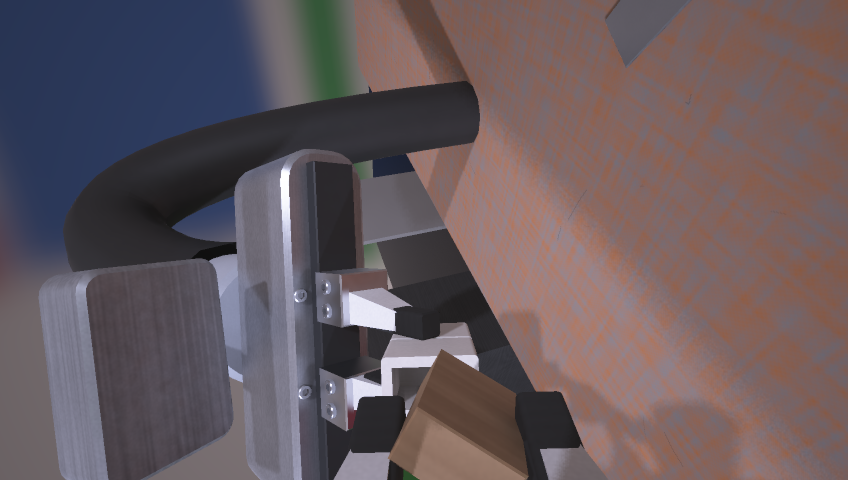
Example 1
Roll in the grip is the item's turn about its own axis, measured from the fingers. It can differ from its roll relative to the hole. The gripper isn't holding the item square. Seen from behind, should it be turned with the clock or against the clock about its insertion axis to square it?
It should be turned against the clock.
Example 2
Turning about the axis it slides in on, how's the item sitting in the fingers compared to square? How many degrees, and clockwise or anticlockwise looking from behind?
31 degrees clockwise
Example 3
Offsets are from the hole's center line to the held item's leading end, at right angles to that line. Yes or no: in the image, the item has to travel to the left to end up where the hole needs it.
Yes
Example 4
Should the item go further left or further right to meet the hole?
left
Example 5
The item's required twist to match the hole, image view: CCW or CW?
CCW
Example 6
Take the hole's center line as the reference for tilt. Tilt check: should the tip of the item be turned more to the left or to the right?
left
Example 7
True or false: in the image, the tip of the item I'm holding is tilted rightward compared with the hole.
True
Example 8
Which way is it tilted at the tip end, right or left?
right
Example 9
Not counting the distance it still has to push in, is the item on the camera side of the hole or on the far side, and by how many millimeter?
On the camera side, 6 mm.
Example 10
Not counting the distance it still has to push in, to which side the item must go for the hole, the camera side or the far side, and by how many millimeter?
To the far side, 6 mm.
